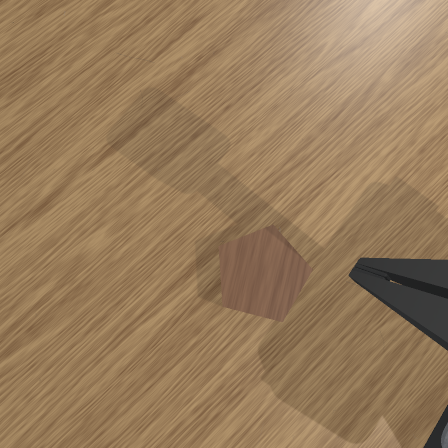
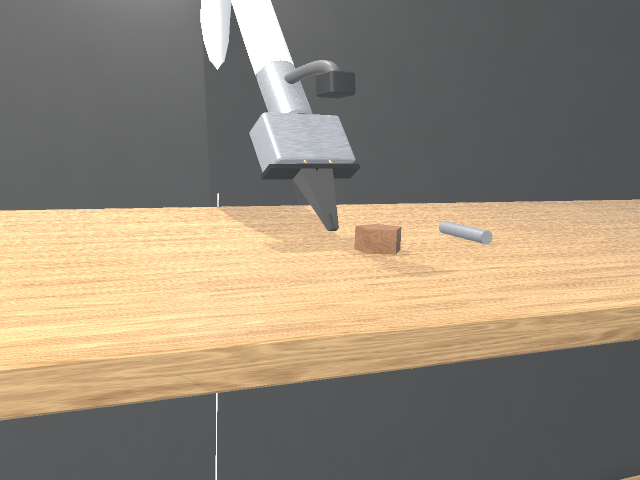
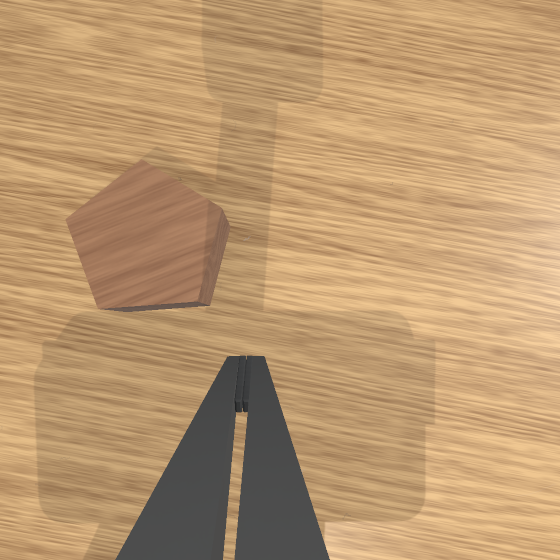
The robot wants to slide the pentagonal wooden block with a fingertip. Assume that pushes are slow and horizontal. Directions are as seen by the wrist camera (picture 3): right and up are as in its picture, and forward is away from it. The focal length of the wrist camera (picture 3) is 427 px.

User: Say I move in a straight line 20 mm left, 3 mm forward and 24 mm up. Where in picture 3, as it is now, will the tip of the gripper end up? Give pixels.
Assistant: (187, 285)

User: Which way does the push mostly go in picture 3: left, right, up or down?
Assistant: up

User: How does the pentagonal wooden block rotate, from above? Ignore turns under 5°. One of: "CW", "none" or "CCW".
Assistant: none
